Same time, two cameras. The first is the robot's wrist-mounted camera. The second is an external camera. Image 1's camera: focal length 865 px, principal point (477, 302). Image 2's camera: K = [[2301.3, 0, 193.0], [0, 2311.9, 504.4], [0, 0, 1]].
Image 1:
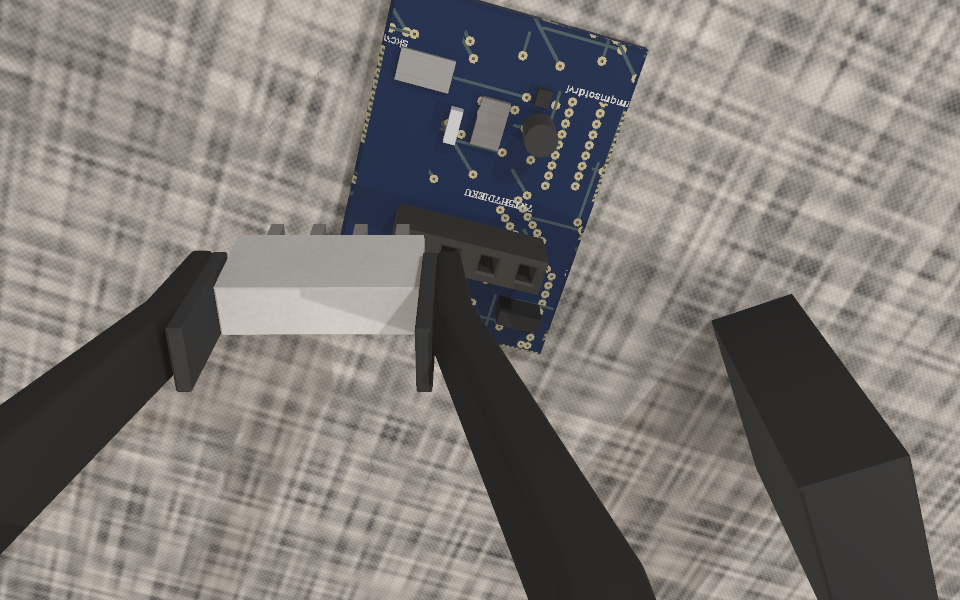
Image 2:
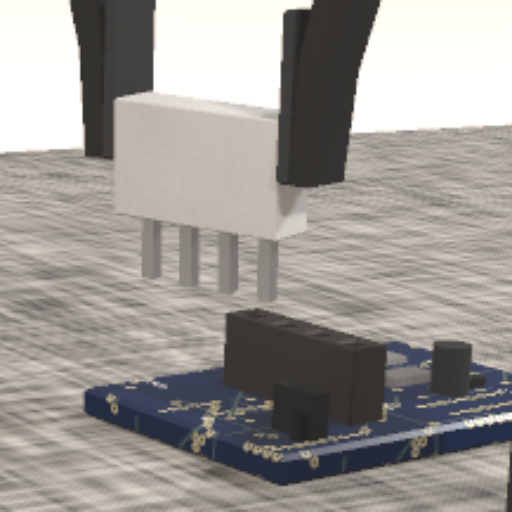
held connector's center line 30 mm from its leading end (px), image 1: (319, 310)
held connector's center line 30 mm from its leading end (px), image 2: (210, 109)

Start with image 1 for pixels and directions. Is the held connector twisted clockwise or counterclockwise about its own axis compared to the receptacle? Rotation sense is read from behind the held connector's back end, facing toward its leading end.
counterclockwise
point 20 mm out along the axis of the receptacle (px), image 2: (310, 203)

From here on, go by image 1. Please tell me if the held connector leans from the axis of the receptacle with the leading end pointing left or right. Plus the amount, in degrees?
left, 1°
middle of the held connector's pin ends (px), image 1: (340, 229)
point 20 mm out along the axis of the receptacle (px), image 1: (468, 308)
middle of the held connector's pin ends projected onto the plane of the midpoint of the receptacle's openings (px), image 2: (207, 299)
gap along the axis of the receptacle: 2 mm
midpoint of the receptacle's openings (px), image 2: (304, 328)
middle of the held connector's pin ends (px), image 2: (208, 288)

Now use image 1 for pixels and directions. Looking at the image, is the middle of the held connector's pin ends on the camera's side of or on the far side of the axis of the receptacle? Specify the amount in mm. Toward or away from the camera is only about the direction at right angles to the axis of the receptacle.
camera's side, 3 mm

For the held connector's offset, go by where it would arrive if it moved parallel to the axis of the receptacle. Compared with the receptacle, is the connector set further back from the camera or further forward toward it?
Further forward
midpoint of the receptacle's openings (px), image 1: (468, 261)
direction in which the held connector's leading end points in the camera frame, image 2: [-0.01, 0.94, 0.33]

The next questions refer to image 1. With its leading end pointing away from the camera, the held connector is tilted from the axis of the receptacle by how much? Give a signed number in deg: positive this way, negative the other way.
-3
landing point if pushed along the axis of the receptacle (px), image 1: (342, 226)
